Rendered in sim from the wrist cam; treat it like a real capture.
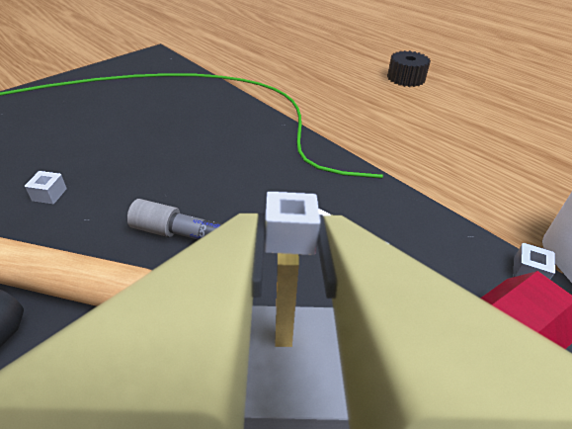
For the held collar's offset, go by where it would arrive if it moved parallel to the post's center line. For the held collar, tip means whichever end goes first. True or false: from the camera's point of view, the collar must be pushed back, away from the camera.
True
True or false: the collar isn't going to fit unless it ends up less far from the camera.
False
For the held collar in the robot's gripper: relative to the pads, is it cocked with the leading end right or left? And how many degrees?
3° left
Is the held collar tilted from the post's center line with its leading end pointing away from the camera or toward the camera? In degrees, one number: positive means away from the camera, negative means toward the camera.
-8
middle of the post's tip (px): (288, 256)
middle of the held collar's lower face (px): (289, 238)
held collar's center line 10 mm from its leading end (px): (292, 210)
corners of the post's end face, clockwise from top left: (277, 248), (298, 248), (298, 265), (277, 264)
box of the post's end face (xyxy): [277, 248, 298, 265]
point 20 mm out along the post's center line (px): (290, 211)
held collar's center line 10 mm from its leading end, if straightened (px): (290, 213)
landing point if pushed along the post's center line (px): (287, 263)
